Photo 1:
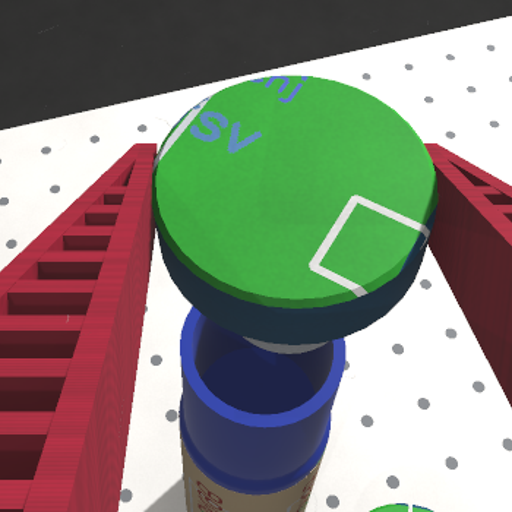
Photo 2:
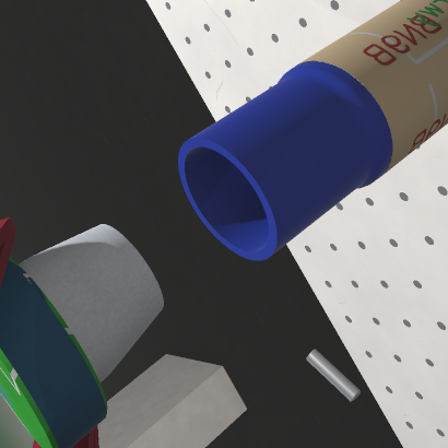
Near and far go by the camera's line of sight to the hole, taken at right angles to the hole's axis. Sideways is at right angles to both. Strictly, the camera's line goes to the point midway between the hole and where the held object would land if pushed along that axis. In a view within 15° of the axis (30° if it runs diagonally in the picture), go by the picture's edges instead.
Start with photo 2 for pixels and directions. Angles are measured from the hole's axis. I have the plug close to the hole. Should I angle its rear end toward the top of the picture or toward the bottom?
Top
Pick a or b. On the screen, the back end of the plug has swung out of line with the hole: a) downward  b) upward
a
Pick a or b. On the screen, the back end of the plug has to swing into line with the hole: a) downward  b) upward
b
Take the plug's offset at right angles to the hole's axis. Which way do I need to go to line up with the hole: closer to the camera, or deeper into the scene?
Deeper into the scene.
